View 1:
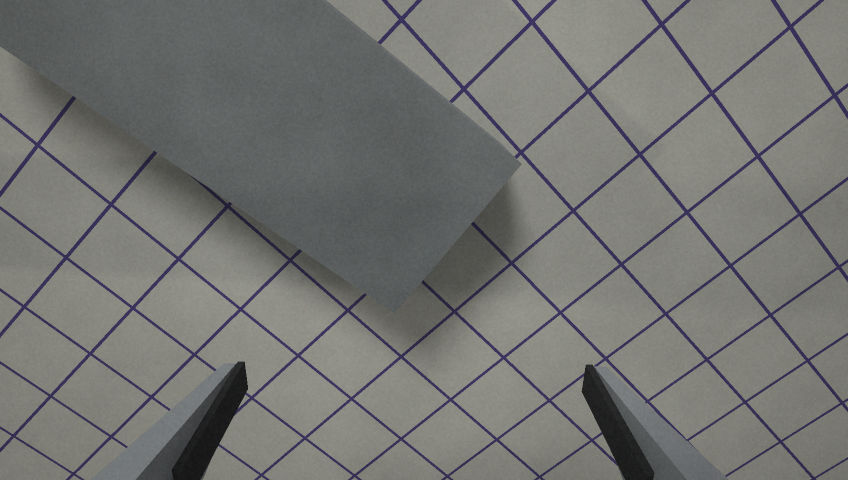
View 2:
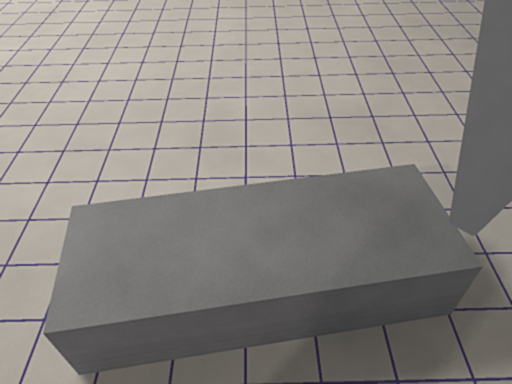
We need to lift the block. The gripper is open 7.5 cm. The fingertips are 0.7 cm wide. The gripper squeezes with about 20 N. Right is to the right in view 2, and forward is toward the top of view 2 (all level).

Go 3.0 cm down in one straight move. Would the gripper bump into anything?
No
